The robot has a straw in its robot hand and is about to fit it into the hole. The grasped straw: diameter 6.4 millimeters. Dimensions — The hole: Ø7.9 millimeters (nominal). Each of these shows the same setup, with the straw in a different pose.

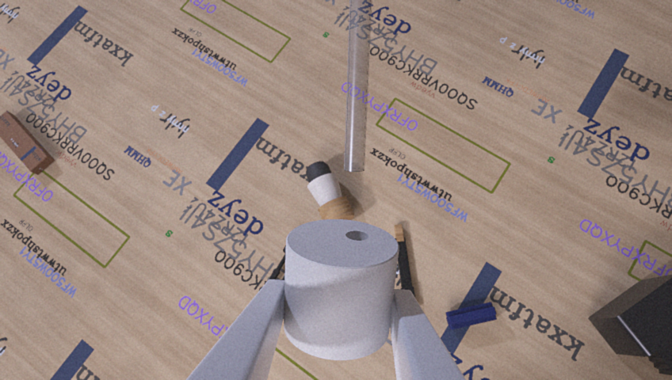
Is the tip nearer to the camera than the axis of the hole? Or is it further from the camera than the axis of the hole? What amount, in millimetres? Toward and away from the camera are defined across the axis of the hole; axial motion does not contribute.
Nearer, 5.5 mm
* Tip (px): [354, 169]
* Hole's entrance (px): [357, 235]

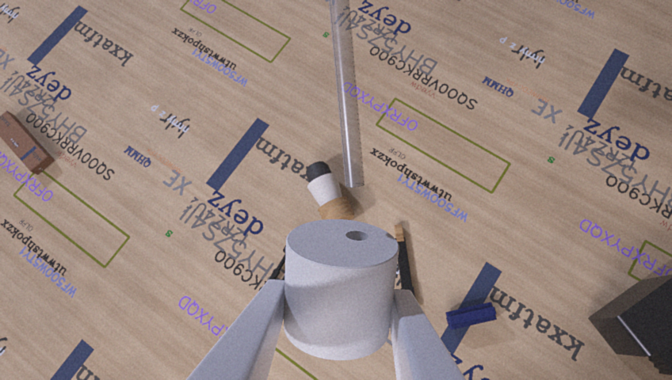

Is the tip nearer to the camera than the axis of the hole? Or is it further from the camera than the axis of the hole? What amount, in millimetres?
Further, 3.5 mm
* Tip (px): [355, 185]
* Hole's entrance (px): [357, 235]

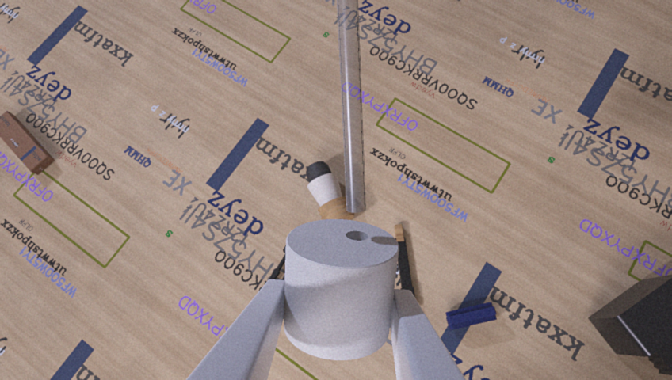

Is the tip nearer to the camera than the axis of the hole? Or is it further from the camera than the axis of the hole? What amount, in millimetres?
Nearer, 1.4 mm
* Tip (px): [356, 209]
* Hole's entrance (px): [357, 235]

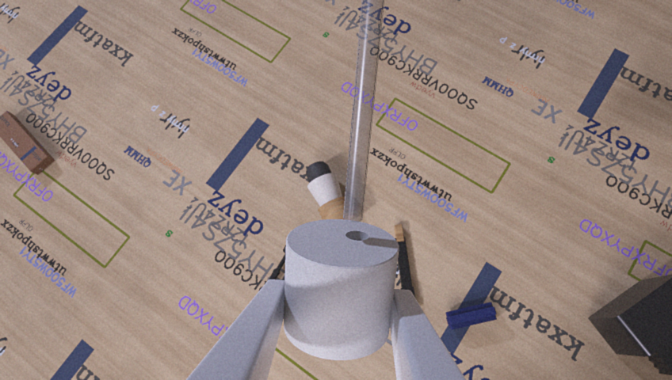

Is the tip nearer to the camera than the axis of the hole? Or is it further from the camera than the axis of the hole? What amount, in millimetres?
Nearer, 3.2 mm
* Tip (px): [352, 218]
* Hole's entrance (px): [357, 235]
